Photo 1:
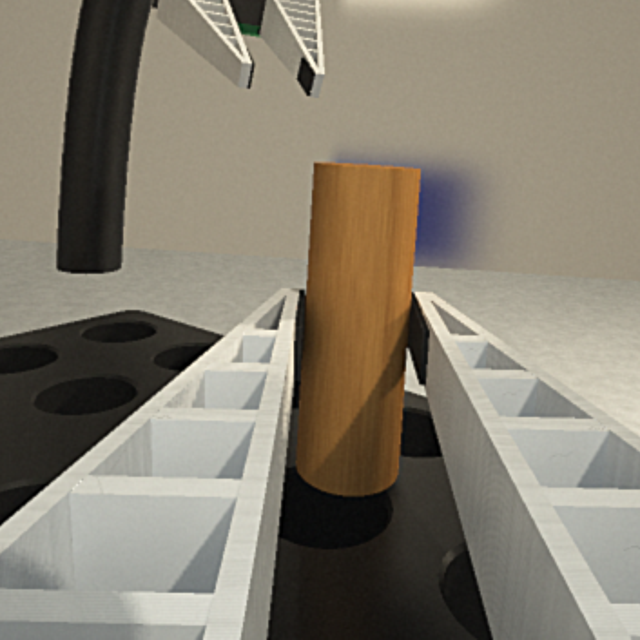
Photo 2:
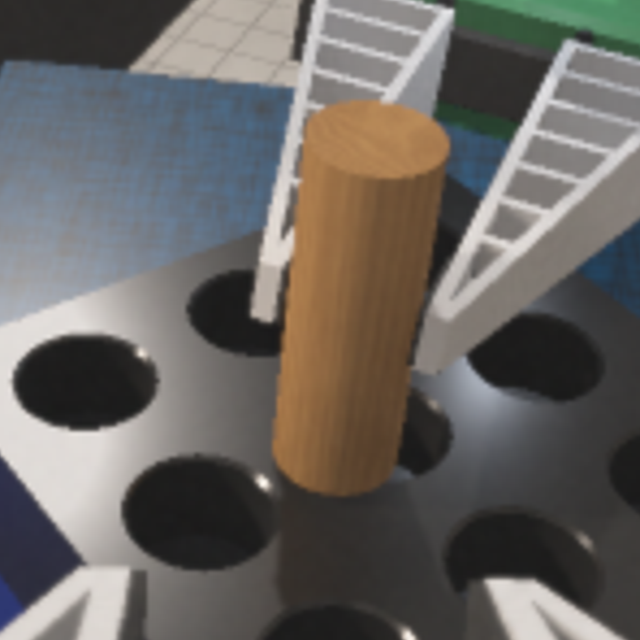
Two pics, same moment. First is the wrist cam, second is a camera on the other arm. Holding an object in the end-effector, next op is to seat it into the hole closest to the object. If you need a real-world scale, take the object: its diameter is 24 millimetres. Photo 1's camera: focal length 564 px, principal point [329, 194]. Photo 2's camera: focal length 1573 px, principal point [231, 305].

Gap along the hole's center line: 1.9 mm
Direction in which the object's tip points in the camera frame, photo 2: [-0.06, 0.79, 0.61]
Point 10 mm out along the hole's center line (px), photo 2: [383, 390]
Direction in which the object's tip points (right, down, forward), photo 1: [-0.06, 0.99, 0.08]
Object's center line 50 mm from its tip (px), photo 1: [361, 254]
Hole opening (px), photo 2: [378, 427]
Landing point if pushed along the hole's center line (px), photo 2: [333, 458]
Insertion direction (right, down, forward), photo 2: [-0.05, 0.78, 0.63]
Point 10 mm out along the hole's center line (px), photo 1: [326, 456]
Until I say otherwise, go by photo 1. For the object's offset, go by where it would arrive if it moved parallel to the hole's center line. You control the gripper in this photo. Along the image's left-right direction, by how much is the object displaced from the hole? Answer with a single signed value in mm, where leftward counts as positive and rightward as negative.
-4.7 mm
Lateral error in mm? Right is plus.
4.7 mm
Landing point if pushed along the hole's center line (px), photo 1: [346, 472]
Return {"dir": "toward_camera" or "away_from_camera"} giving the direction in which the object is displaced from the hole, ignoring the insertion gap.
{"dir": "away_from_camera"}
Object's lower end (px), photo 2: [334, 451]
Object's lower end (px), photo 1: [346, 464]
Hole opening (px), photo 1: [323, 501]
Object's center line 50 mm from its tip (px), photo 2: [363, 238]
